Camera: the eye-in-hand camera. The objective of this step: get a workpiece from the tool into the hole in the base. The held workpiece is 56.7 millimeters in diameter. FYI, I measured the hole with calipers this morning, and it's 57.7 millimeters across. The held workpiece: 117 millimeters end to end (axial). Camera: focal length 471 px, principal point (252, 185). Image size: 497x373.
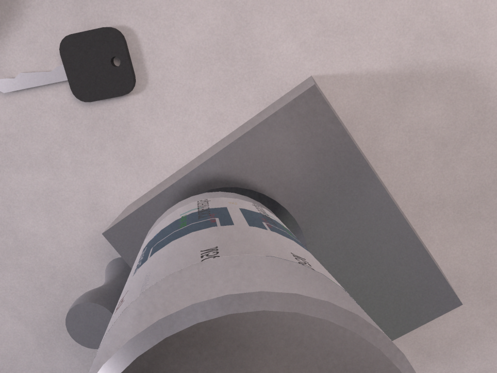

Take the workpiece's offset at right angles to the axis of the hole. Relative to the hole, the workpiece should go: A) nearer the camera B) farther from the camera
B
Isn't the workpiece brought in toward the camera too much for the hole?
Yes
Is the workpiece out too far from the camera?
No
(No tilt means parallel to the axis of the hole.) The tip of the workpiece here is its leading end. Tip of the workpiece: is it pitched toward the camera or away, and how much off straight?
Away, 14°
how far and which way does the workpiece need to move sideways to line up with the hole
4.3 mm right
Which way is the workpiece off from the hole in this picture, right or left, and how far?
Left, 4.3 mm
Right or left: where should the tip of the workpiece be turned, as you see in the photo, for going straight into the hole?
right
